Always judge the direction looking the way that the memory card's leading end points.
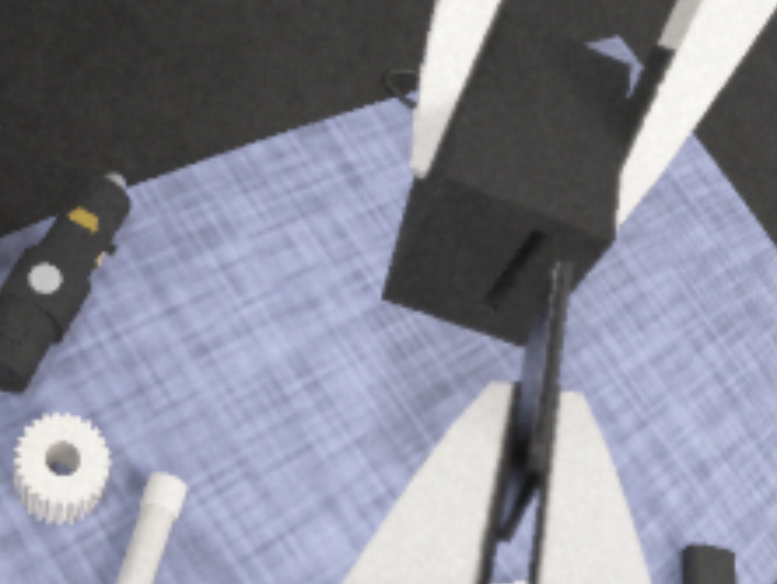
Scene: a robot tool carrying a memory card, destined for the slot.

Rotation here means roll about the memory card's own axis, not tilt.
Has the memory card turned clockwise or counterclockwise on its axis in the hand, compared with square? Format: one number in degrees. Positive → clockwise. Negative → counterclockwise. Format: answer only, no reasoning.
+8
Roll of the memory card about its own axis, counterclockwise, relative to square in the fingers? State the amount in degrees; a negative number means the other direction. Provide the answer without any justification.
-8
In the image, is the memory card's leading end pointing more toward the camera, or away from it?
away
